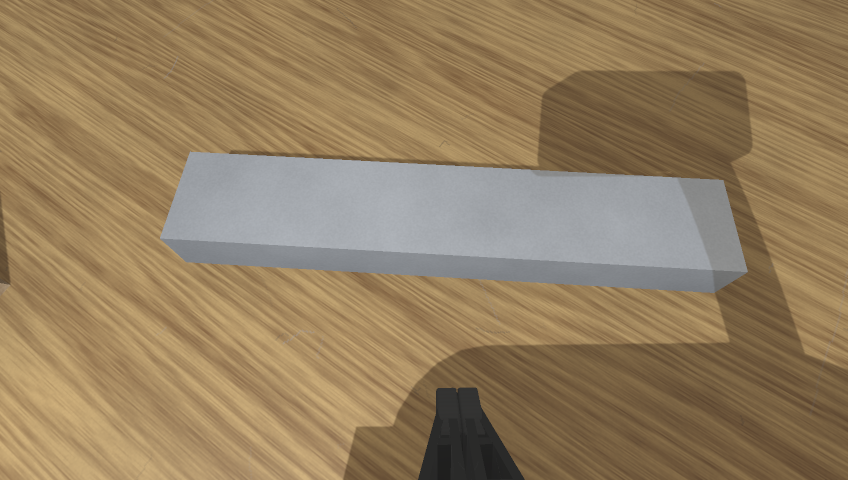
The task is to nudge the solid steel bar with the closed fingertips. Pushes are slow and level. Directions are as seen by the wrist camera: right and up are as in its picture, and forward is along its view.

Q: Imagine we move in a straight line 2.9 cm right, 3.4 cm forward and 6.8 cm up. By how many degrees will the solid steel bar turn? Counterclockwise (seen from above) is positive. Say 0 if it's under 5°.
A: 23

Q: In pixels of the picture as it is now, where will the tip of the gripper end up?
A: (533, 178)

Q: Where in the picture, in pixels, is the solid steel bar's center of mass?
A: (450, 221)

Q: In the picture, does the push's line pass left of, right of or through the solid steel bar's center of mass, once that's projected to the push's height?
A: Right of it
